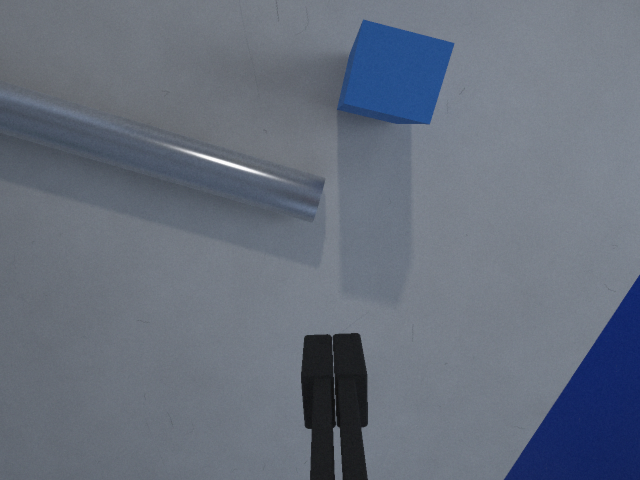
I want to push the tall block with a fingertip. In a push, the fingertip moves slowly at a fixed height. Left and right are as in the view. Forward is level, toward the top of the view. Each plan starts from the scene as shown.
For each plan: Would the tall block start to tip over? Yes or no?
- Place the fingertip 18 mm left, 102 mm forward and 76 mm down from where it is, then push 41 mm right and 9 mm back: No
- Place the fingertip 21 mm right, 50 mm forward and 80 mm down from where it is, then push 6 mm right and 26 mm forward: No
